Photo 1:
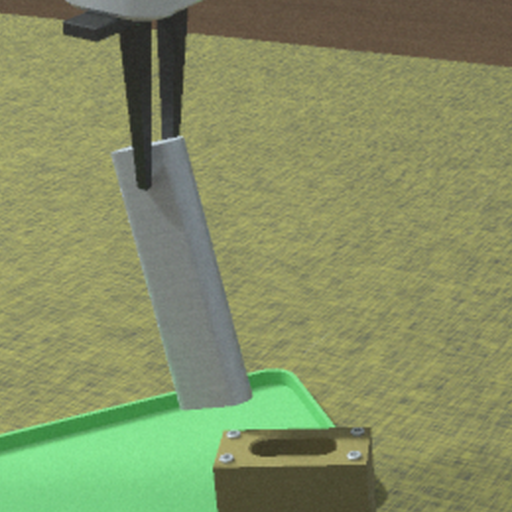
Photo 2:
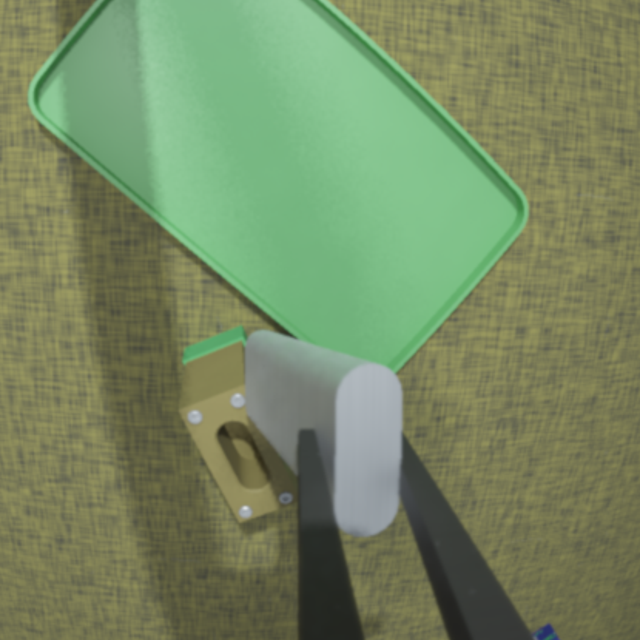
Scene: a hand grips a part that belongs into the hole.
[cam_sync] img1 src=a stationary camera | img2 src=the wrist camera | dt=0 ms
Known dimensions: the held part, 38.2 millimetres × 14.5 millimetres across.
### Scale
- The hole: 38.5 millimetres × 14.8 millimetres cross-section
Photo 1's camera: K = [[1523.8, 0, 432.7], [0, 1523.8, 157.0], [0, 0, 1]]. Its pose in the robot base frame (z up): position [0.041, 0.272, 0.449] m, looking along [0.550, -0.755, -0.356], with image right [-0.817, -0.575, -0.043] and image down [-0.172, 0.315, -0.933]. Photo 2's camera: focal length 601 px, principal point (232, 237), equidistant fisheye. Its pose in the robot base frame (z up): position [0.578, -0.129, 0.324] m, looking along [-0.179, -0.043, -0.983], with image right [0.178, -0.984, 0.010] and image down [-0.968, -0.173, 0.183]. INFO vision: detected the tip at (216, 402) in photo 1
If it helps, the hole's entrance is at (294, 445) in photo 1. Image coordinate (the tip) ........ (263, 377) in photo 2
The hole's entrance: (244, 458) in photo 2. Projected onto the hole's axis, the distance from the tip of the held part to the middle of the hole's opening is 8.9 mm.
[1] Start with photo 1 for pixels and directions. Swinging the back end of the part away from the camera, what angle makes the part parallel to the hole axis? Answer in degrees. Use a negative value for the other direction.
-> -15
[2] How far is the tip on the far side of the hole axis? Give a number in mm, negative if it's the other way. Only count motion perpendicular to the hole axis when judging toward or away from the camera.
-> 30.4
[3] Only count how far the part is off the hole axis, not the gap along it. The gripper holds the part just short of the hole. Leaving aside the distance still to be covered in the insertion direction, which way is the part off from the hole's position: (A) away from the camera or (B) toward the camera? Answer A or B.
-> A
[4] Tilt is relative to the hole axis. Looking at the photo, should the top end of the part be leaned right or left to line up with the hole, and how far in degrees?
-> Right, 9°
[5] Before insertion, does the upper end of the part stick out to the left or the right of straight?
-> left
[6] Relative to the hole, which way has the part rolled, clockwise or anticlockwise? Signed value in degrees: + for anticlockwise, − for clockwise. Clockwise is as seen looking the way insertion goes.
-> -24
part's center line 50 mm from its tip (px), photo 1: (188, 298)
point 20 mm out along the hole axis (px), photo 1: (290, 406)
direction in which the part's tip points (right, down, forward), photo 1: [0.24, 0.96, 0.13]
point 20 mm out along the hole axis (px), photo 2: (245, 482)
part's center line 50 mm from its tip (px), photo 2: (291, 397)
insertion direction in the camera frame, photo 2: [-0.01, -0.18, 0.98]
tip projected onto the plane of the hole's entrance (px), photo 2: (261, 368)
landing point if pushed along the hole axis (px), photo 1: (218, 419)
